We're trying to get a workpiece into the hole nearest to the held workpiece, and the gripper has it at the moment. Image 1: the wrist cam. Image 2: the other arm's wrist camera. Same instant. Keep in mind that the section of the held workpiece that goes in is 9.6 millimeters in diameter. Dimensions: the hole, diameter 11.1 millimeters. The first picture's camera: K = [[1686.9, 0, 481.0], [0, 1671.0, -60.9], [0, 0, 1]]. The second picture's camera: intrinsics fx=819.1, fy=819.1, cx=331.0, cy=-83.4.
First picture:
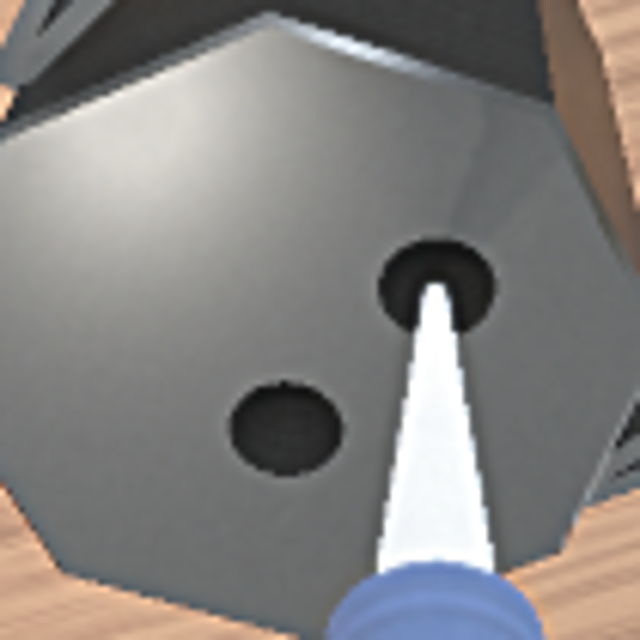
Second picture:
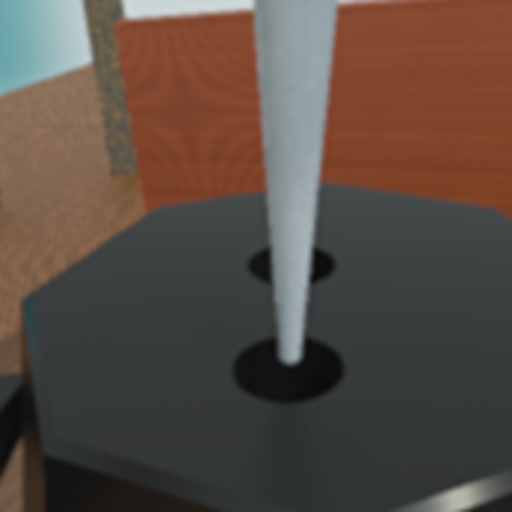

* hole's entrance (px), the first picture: (437, 288)
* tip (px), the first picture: (435, 294)
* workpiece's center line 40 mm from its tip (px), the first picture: (435, 600)
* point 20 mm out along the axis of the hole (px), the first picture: (437, 419)
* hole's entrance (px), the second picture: (288, 367)
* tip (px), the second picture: (289, 356)
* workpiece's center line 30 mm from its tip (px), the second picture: (294, 53)
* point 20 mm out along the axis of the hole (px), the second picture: (291, 166)
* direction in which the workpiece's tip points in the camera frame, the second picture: [-0.02, 1.00, 0.05]
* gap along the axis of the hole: 1.0 mm
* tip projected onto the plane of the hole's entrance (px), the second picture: (289, 366)
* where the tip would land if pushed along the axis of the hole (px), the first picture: (435, 288)
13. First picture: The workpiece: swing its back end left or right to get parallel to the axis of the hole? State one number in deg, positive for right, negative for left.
0
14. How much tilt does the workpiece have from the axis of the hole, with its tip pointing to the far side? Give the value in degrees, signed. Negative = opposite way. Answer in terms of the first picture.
0
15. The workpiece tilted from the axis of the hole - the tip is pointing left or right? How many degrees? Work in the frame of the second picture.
0°
